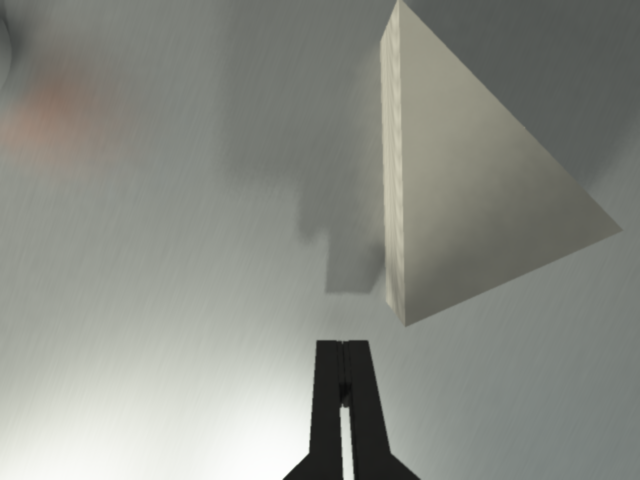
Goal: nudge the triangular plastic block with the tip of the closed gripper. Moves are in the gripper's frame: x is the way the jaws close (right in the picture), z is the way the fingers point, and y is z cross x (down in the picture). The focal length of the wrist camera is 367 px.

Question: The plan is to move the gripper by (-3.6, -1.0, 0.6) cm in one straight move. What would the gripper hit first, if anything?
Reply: Nothing

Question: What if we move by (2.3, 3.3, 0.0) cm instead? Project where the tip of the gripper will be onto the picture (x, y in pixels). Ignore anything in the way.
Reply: (393, 402)
